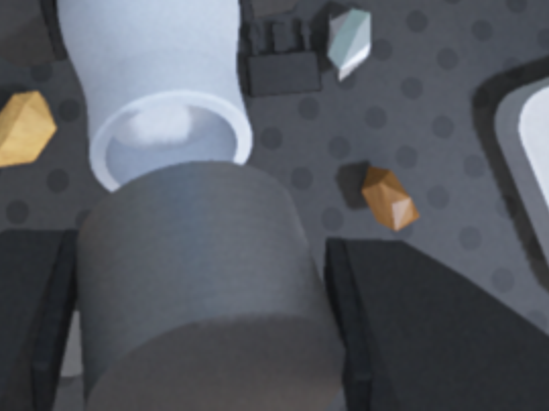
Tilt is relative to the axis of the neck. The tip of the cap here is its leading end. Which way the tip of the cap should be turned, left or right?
It should be turned to the right.
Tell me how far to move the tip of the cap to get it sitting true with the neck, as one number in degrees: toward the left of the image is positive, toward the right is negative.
-2°
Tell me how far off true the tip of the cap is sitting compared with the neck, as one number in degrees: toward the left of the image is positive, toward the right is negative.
2°
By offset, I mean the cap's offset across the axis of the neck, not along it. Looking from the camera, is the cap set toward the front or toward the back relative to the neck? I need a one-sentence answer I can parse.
It is set toward the front.
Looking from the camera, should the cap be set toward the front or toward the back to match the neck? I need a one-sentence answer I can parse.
It should be set toward the back.
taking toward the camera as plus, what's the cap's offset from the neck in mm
+6 mm
